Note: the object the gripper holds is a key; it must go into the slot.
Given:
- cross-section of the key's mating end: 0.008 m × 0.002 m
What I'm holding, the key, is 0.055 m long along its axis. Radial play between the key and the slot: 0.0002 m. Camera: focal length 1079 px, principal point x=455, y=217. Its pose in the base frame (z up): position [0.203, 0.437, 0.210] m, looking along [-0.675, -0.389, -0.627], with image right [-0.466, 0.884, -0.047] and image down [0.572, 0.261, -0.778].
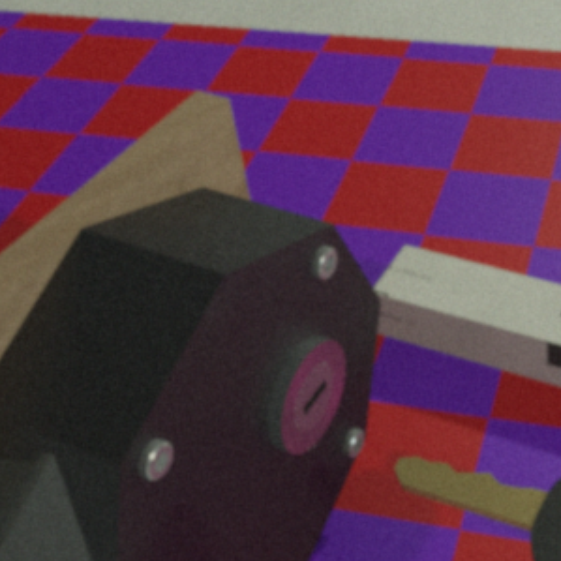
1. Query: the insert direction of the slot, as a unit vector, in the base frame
[0.03, -1.00, 0.00]
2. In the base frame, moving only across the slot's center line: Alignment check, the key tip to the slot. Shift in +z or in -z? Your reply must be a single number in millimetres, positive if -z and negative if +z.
-2.7
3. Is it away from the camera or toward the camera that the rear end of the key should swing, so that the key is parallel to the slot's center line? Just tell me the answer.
away
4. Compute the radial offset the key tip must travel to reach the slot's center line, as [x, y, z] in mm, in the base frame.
[-6.5, -0.2, 2.7]
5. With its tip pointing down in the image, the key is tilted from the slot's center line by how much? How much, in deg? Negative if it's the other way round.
2.5
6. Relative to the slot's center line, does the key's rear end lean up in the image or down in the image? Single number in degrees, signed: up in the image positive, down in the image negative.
2.5
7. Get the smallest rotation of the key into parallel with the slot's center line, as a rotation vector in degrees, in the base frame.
[-5, 0, 0]
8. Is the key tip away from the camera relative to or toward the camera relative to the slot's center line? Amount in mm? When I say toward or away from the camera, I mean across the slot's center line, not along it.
1.5 mm toward
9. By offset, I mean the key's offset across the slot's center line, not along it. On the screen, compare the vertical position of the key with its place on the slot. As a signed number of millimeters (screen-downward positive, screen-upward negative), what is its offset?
+6.9 mm
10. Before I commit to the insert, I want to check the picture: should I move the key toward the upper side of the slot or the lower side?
Move it toward the upper side in the picture.
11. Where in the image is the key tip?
x=398, y=466
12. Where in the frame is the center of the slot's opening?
x=314, y=397
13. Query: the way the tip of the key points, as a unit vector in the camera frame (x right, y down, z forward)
[-0.89, -0.18, 0.42]
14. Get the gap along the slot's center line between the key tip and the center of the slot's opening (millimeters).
22.2
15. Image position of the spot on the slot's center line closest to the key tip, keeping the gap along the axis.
x=413, y=432
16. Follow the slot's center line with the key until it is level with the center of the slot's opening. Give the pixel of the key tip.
x=299, y=429
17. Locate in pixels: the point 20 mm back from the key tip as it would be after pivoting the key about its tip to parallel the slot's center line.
x=494, y=502
